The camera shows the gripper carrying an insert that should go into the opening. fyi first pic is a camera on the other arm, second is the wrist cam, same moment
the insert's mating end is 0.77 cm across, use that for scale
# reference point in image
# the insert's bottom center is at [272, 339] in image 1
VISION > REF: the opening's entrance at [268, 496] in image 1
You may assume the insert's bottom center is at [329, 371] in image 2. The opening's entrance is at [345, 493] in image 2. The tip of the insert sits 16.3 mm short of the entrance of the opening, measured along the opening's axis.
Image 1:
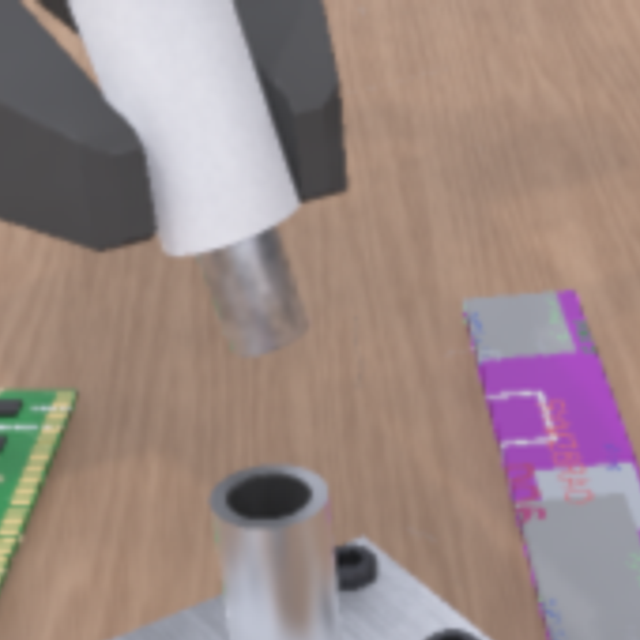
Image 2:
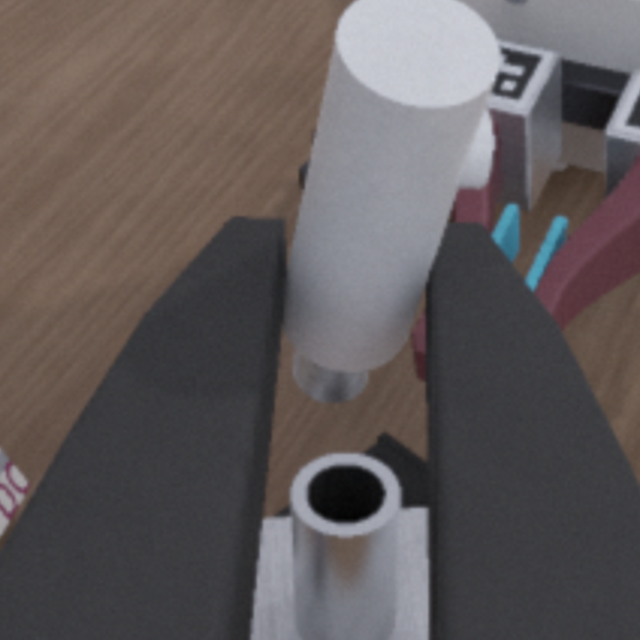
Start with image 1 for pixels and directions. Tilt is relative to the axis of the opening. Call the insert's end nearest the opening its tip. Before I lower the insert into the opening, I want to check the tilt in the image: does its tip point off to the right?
Yes

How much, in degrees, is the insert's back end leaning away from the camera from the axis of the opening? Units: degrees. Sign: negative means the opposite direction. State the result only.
11.1

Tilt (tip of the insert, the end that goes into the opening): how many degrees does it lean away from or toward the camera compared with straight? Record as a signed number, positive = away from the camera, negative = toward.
-11.1°
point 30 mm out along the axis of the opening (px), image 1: [231, 186]
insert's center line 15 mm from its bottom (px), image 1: [211, 169]
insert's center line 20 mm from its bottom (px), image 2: [361, 255]
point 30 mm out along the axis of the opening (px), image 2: [346, 273]
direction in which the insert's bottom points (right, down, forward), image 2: [-0.16, 0.64, 0.76]
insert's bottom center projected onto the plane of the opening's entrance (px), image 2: [330, 484]
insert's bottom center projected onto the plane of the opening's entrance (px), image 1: [289, 497]

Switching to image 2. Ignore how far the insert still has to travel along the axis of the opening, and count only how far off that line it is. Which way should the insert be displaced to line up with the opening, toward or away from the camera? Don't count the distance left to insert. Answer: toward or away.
toward

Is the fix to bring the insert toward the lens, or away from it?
Toward the lens, 1.3 mm.
